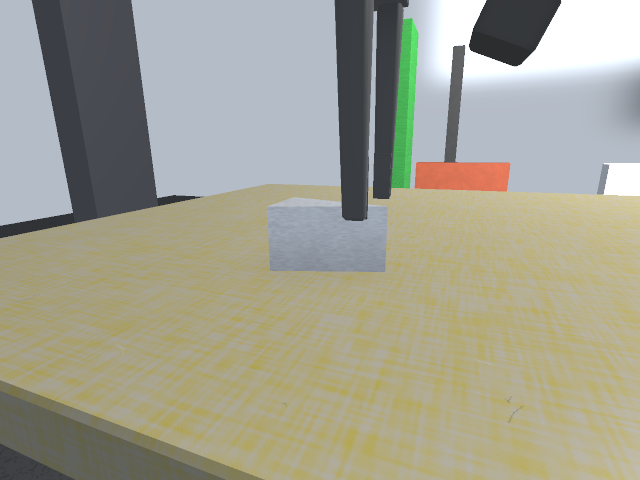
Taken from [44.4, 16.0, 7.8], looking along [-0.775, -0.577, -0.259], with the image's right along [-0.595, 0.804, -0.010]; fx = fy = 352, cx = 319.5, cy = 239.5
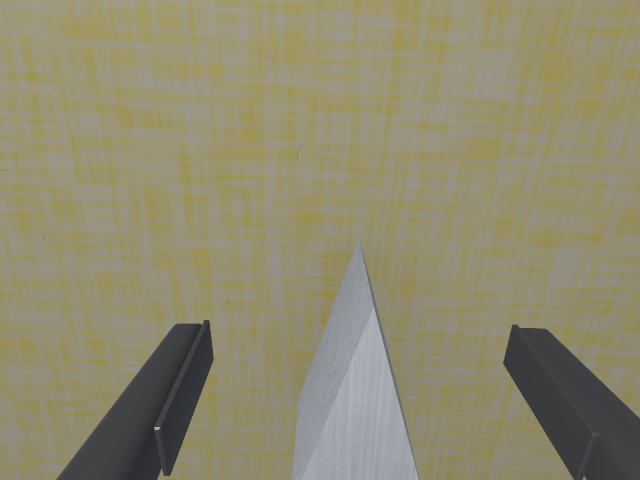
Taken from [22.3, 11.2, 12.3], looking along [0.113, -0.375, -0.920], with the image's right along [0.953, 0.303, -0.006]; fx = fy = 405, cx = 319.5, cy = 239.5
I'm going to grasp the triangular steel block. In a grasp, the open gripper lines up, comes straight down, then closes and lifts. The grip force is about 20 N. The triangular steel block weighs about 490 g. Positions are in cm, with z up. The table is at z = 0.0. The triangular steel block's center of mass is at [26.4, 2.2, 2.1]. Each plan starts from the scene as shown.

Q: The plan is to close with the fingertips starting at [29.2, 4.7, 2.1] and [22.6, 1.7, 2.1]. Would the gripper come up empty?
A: No

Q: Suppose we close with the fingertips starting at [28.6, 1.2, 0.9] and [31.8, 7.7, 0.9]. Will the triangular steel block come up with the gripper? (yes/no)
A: no

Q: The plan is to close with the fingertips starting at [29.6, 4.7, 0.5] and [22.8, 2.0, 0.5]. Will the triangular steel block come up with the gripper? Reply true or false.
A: true

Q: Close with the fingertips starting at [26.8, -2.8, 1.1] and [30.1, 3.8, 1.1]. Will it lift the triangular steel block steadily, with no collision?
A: No

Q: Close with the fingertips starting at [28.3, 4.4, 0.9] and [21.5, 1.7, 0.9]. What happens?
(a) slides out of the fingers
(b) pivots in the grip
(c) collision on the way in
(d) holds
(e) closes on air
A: d

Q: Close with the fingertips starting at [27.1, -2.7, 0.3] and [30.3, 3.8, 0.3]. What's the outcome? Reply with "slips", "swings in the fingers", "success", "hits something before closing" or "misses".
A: slips

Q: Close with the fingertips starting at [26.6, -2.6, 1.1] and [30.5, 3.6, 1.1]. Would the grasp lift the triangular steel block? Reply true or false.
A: false

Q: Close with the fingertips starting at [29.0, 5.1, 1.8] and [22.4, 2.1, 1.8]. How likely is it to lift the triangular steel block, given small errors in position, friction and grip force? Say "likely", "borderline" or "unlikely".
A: likely

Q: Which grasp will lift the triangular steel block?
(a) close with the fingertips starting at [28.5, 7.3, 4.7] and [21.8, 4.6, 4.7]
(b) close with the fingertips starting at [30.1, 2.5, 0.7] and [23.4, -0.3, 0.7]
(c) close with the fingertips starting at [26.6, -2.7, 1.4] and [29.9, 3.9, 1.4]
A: (b)
